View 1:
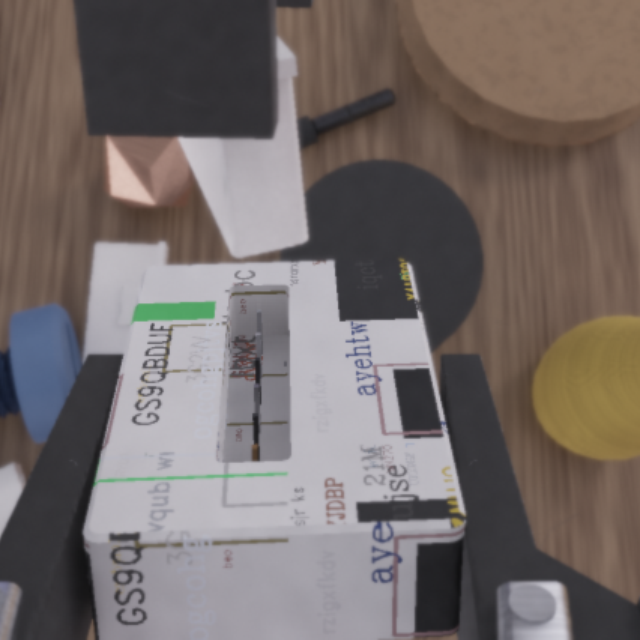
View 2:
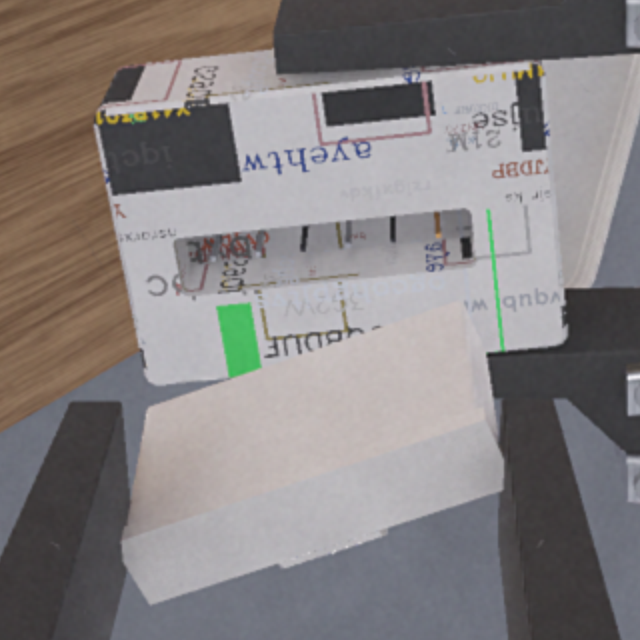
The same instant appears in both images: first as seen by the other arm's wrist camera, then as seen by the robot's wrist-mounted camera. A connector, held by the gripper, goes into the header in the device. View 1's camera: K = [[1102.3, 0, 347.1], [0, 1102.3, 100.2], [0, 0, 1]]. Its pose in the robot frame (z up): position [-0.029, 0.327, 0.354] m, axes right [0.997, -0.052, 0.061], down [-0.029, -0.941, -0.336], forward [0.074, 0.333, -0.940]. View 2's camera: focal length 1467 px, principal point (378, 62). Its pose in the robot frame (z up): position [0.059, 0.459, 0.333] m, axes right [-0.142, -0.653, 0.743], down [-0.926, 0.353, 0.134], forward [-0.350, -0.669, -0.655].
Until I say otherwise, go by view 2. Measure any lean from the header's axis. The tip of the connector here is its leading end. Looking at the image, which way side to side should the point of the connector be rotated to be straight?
Right
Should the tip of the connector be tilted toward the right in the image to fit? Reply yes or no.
yes
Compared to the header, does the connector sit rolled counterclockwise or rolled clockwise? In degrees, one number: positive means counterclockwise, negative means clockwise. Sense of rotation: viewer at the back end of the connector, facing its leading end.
+14.9
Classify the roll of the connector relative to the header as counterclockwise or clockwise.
counterclockwise
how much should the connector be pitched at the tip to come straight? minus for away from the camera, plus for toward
-4.0°
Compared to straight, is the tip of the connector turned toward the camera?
Yes
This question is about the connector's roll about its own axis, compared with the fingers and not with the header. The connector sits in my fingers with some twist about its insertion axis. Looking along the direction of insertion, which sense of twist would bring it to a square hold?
Clockwise
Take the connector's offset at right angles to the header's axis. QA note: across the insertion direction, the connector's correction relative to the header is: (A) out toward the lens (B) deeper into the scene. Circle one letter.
A
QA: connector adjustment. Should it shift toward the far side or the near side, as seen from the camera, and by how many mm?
Near side, 2.2 mm
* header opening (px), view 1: (256, 362)
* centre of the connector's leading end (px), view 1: (232, 177)
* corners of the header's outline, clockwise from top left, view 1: (229, 286), (288, 284), (291, 460), (214, 463)
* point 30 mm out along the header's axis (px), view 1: (249, 154)
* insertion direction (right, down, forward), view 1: [0.00, 0.93, 0.36]
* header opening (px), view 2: (324, 253)
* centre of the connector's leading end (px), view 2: (315, 381)
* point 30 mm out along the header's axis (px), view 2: (314, 380)
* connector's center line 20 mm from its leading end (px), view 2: (312, 502)
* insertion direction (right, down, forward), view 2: [0.01, -0.35, 0.93]
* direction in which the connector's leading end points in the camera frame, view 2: [-0.03, -0.42, 0.91]
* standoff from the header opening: 26.8 mm
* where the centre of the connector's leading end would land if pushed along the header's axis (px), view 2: (324, 267)
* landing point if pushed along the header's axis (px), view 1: (240, 361)
